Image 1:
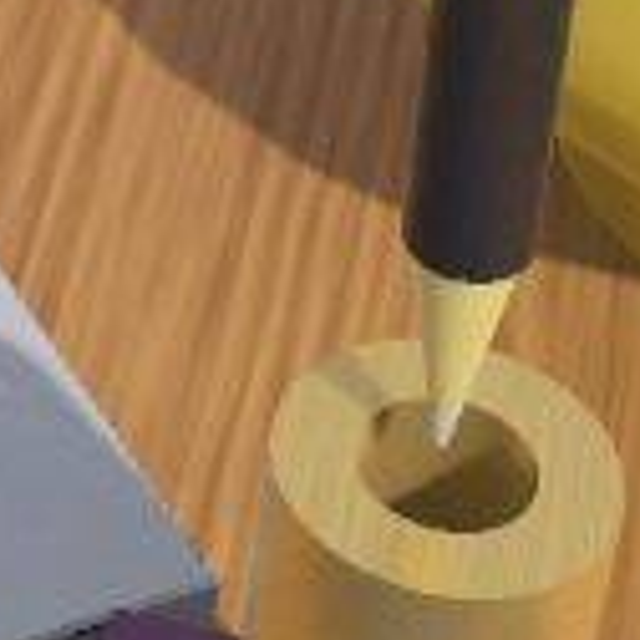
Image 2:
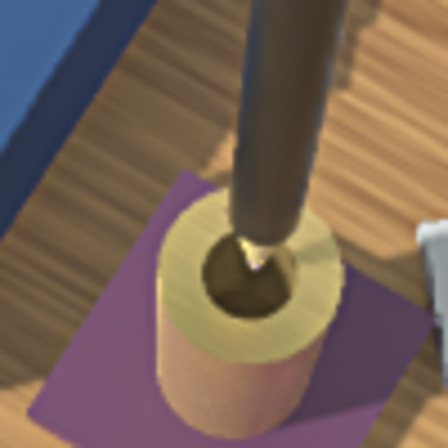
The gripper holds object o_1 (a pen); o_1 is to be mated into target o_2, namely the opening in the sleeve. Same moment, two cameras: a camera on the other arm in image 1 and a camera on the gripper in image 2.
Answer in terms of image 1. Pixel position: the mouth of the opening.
[446, 464]

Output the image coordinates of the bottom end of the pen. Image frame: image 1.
[440, 441]

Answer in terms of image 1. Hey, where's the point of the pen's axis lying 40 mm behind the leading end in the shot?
[494, 56]

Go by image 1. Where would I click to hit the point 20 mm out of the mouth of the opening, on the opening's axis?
[482, 278]

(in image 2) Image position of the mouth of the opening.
[250, 273]

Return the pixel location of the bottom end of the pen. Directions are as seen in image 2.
[255, 266]

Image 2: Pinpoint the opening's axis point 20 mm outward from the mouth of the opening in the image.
[258, 231]

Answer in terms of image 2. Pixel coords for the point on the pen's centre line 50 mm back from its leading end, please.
[279, 126]

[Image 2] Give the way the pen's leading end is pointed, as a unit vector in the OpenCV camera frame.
[0.01, 0.22, 0.98]

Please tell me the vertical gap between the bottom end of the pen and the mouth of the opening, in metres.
0.0020 m

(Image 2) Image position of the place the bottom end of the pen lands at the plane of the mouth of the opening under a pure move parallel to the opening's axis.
[254, 270]

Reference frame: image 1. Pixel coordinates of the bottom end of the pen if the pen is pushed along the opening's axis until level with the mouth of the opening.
[436, 459]

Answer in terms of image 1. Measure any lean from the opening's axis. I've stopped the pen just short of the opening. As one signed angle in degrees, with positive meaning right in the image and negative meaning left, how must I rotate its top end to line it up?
2°

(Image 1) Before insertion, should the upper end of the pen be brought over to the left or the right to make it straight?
right

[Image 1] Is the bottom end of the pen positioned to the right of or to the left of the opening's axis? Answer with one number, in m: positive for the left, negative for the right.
0.0008

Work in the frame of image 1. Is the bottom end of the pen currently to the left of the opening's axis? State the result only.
yes
